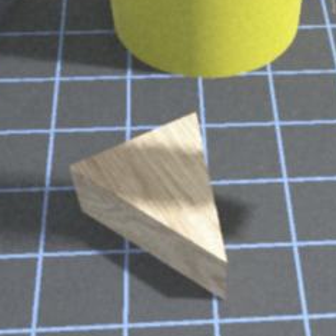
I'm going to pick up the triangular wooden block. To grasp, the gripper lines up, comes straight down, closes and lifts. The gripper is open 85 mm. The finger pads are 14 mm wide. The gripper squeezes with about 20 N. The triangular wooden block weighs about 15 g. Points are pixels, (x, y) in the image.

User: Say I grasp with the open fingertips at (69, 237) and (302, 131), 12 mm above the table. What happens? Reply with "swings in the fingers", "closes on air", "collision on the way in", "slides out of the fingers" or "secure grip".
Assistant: secure grip
